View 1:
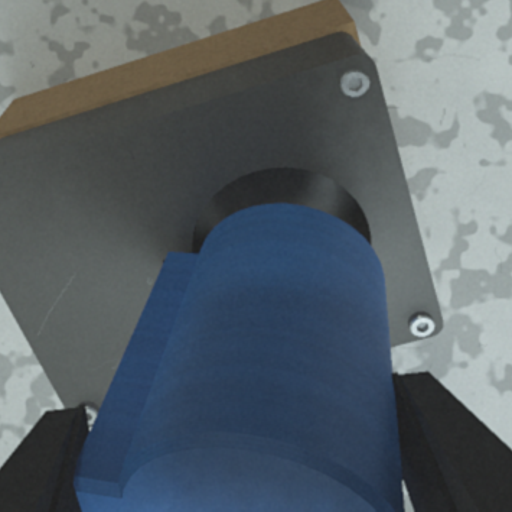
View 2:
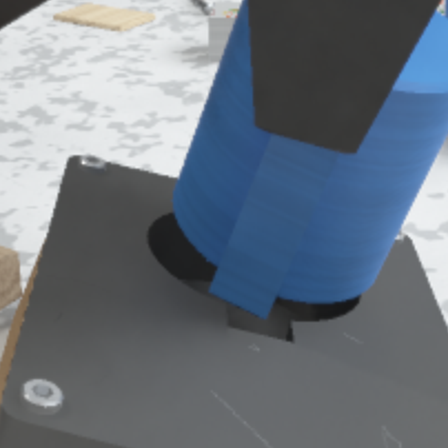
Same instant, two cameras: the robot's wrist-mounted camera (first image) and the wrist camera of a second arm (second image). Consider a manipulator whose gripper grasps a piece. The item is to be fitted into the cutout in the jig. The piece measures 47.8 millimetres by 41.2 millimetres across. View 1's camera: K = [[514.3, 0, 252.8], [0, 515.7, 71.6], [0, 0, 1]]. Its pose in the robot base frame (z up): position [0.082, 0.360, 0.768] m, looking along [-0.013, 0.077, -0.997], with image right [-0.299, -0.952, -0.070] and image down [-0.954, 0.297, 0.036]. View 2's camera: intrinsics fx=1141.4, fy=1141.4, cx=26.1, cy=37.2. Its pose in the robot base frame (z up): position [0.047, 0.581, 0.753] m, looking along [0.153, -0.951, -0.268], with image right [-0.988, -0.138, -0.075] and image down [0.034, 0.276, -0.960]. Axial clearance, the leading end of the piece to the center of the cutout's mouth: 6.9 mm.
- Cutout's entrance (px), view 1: [281, 248]
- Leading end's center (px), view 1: [289, 275]
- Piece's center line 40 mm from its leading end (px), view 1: [263, 474]
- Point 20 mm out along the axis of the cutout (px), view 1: [288, 311]
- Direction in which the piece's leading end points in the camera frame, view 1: [0.16, -0.40, 0.90]
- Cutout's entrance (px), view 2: [252, 260]
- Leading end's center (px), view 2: [273, 230]
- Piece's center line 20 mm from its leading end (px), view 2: [308, 148]
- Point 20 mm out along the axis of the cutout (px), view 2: [279, 167]
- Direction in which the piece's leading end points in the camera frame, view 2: [-0.22, 0.84, 0.49]
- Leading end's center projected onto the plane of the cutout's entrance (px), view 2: [264, 261]
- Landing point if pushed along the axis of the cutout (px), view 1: [287, 256]
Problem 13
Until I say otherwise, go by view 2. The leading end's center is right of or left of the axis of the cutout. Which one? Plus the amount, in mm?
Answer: Right, 2.2 mm
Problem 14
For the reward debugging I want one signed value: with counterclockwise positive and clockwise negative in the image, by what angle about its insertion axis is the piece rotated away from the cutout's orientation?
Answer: -15°
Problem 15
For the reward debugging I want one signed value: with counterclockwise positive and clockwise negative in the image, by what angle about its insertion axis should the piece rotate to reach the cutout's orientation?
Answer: 15°
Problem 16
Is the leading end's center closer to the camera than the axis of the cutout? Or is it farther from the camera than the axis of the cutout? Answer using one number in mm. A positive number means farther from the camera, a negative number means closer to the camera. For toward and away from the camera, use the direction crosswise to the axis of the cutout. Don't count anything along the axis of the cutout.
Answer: +1.1
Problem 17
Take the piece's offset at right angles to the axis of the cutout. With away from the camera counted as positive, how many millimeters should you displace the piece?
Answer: -1.1 mm
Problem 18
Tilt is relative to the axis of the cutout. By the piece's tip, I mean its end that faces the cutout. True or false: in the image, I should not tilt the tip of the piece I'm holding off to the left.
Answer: True
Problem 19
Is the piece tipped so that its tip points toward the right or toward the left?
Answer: Its tip points toward the left.
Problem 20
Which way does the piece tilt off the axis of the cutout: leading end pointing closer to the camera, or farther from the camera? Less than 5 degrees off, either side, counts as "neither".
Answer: Farther
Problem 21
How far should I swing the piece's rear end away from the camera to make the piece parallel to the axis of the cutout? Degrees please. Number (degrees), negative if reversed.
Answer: +11
